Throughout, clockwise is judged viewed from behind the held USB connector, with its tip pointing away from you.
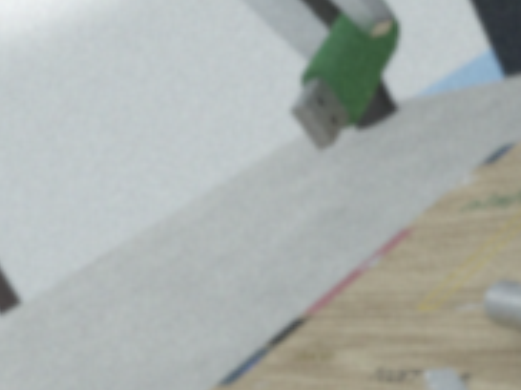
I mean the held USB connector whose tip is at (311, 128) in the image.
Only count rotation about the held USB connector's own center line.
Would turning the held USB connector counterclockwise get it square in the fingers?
No

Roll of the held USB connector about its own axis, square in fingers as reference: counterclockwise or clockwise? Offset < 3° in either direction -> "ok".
Counterclockwise
